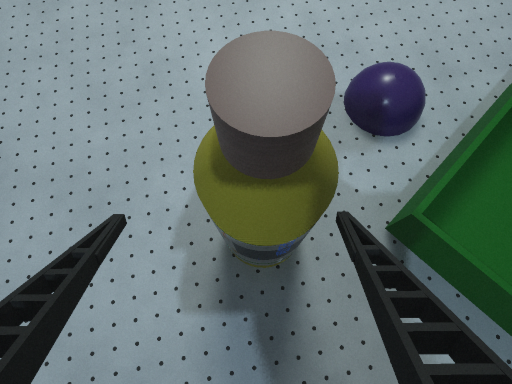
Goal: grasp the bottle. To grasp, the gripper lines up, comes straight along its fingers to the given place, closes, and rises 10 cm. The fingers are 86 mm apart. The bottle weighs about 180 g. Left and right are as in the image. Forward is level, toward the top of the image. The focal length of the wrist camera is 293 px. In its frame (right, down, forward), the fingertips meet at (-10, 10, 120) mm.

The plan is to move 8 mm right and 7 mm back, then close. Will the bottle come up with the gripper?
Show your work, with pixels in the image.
Open fingertips: (142, 235) and (356, 233)
Their height above the table: 82 mm
Way in: clear.
The fingers overlap it by 9 mm from their tips.
They meet a corner or a slope.
That's too steep for friction to hold.
Answer: No
